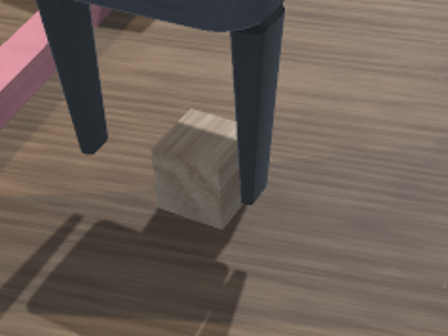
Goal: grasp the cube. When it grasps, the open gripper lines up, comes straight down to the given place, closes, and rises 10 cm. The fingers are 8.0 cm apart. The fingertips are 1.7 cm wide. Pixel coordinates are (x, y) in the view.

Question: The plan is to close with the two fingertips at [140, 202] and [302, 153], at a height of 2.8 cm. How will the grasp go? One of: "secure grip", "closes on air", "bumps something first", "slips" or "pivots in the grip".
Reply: slips
